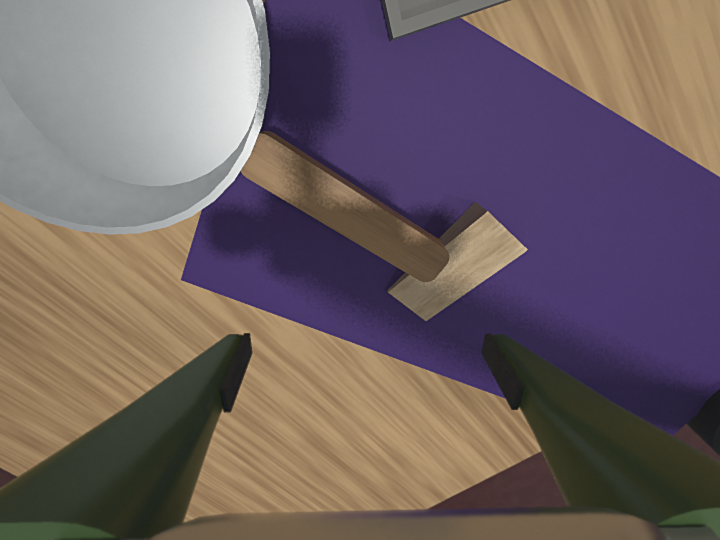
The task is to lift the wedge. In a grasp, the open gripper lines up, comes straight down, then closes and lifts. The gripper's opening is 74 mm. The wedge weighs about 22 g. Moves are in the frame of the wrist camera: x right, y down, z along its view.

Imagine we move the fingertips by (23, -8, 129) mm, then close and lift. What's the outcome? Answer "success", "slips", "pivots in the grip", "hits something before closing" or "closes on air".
hits something before closing
